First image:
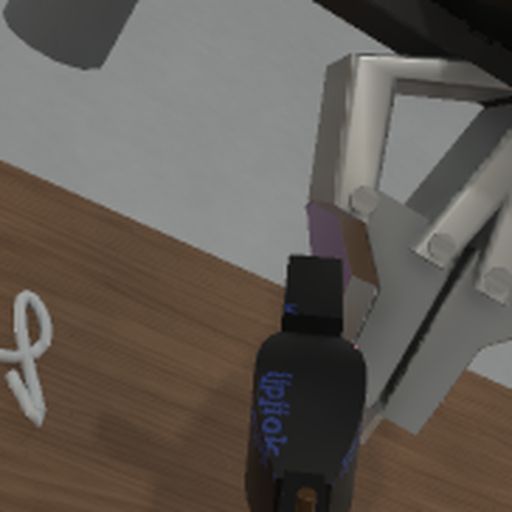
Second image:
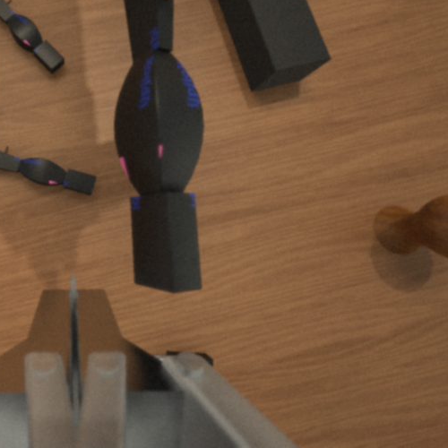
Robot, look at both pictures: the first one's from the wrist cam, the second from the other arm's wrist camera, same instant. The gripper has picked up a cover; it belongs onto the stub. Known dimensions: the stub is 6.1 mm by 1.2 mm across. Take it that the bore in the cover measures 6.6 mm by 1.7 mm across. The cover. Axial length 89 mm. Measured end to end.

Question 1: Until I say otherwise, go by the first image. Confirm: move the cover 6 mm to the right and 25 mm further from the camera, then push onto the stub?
No. Swing the cover's back end 4 degrees to the right and 5 degrees nearer to the camera, pivoting on its leading end. Turn it 27 degrees clockwise, as seen from its back end. Then make that move, and push it straight on.
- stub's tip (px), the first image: [370, 429]
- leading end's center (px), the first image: [312, 294]
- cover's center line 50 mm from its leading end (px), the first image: [302, 481]
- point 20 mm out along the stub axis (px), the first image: [381, 493]
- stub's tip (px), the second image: [73, 276]
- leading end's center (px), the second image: [166, 286]
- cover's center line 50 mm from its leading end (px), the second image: [153, 77]
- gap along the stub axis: 1 mm
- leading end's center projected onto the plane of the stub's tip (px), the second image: [166, 293]
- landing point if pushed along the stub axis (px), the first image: [311, 291]
